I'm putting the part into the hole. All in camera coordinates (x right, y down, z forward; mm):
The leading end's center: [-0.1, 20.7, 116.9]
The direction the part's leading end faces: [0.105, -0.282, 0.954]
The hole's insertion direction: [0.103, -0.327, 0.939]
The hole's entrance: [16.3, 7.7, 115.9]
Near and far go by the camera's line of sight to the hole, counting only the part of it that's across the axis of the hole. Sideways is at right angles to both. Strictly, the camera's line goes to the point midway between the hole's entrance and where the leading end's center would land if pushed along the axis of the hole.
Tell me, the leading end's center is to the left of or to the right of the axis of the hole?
Left
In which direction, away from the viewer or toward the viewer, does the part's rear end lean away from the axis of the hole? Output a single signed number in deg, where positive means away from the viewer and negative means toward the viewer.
-2.7
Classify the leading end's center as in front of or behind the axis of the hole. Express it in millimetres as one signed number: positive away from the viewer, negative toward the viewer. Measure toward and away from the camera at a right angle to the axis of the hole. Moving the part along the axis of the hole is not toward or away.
13
